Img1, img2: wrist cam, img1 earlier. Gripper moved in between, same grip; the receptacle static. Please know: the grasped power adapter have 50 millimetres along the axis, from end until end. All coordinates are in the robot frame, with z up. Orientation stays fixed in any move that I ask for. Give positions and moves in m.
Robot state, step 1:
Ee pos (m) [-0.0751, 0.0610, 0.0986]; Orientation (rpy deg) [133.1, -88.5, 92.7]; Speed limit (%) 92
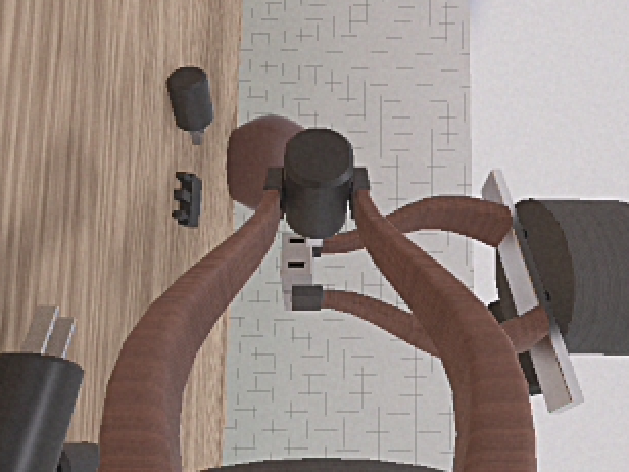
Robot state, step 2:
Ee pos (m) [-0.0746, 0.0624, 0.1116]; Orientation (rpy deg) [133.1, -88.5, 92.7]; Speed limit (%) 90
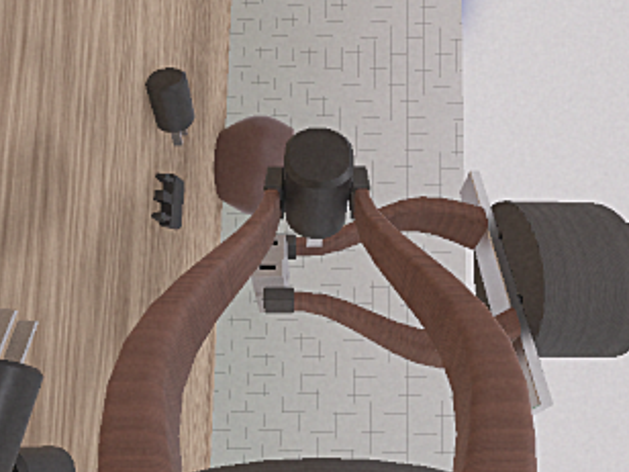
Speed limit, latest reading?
90%
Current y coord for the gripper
0.0624
